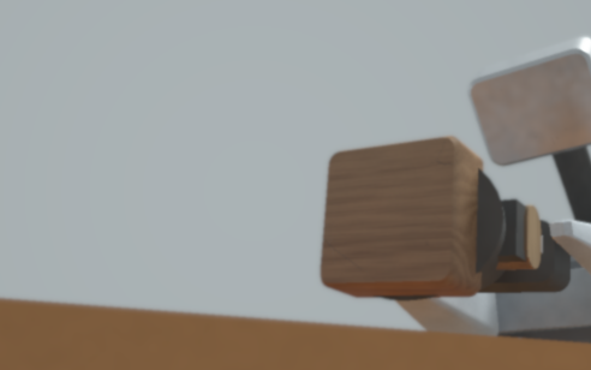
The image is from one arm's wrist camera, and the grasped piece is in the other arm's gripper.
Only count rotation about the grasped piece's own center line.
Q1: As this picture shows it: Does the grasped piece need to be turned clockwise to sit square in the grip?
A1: no
